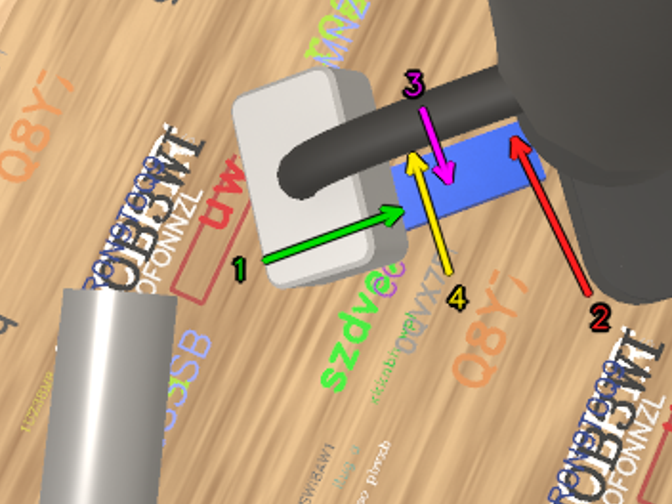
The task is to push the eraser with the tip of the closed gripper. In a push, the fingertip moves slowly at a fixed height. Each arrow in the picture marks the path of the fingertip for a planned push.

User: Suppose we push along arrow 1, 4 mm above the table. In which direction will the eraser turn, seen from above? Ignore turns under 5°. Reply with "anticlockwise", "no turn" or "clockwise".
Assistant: no turn
